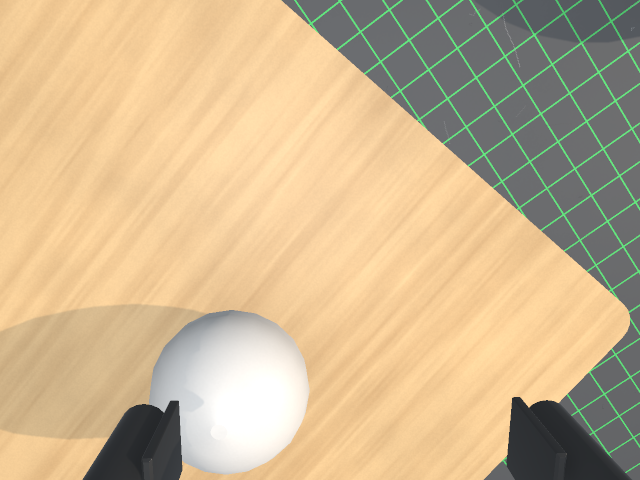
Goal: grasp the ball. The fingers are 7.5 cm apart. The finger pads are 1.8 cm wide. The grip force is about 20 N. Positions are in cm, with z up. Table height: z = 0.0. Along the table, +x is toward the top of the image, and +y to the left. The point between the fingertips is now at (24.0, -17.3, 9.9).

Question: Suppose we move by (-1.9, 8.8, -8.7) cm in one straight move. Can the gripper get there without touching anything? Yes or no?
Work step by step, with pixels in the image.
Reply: Path of the gripper's tip: (346, 433) to (103, 357)
Height above the table: 9.9 cm to 1.3 cm
After 7.6 cm, a finger hits the ball at (286, 400).
Answer: No

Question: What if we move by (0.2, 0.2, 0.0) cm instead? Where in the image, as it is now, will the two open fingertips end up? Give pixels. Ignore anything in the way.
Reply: (172, 428) and (500, 424)
